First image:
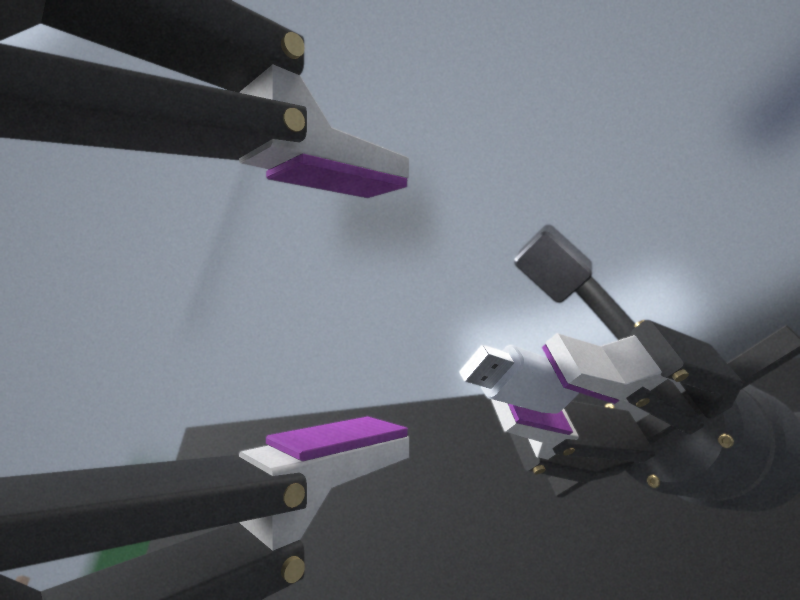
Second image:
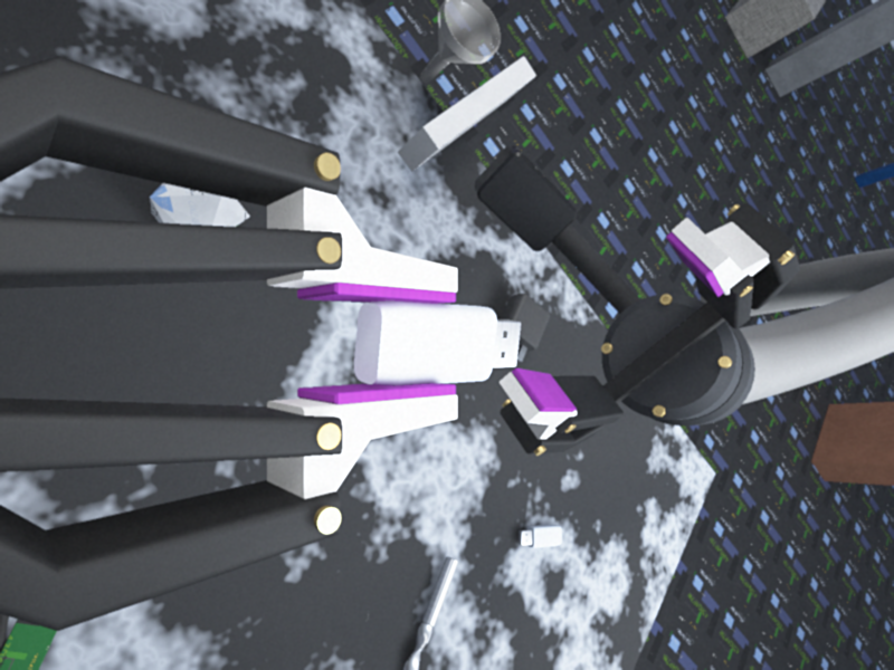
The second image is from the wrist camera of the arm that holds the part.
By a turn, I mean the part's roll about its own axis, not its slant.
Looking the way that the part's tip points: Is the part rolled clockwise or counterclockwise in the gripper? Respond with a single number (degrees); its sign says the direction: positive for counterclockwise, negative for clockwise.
-9

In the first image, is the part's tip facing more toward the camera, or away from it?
Toward

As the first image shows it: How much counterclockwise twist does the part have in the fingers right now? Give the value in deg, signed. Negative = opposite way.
+9

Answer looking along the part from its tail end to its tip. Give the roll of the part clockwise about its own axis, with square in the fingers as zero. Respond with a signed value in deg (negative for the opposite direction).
+9

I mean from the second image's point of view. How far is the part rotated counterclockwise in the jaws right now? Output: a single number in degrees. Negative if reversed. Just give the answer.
-9

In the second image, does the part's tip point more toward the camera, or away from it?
Away
